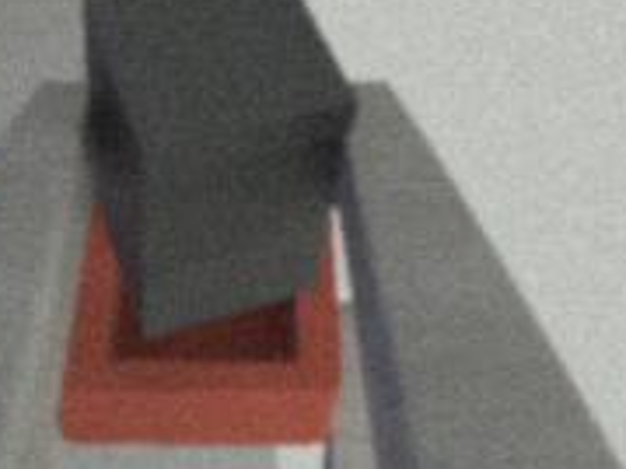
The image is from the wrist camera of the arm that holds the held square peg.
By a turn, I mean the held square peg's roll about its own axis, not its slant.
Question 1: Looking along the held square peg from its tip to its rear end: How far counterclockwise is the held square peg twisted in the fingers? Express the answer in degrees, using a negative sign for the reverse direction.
-19.3
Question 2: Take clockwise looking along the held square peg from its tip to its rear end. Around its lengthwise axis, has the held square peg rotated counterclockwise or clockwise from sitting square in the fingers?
clockwise
